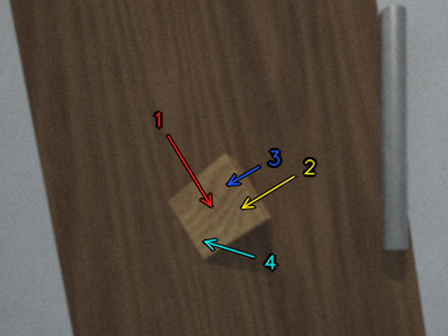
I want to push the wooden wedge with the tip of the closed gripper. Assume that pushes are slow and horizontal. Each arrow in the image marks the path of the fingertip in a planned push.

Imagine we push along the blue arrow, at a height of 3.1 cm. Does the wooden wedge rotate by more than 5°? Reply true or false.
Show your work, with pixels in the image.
The push goes from (259, 166) to (228, 184).
In the image, it goes mostly left.
The center of mass is at (226, 203). Projected to the push's height, it's at (219, 203).
The push's line passes above the center of mass.
Pushing left, above the center of mass, turns it counterclockwise.
Answer: true
